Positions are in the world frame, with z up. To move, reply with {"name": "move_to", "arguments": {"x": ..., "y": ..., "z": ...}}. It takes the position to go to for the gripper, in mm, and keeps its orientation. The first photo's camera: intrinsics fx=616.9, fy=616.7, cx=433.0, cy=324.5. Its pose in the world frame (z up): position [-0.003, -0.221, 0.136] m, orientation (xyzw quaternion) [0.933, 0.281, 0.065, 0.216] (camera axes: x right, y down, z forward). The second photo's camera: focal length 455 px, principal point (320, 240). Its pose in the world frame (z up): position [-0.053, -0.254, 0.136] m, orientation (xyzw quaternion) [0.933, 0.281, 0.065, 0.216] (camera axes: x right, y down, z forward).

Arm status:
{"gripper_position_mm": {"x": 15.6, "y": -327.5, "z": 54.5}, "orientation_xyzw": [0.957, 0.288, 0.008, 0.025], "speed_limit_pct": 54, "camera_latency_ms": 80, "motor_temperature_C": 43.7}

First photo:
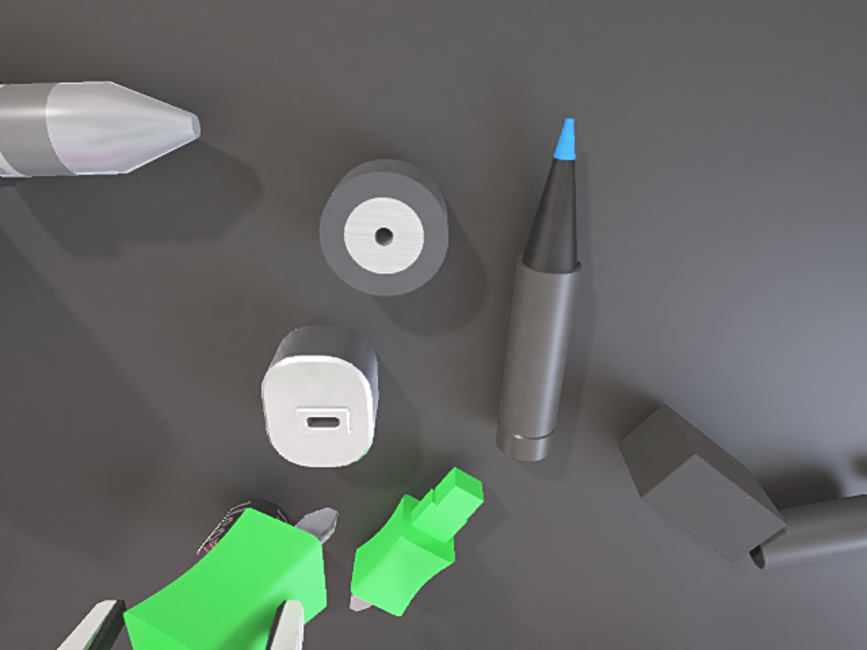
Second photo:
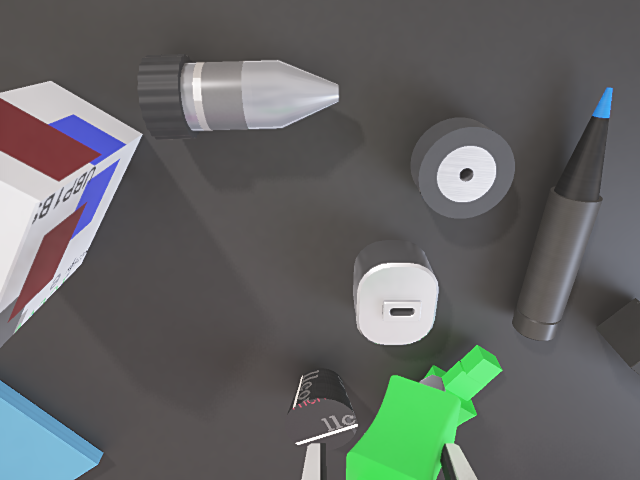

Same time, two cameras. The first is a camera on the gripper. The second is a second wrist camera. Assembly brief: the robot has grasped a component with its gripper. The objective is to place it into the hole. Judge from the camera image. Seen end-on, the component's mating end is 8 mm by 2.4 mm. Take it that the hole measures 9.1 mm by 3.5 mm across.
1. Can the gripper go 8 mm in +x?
{"name": "move_to", "arguments": {"x": 23.6, "y": -327.5, "z": 54.5}}
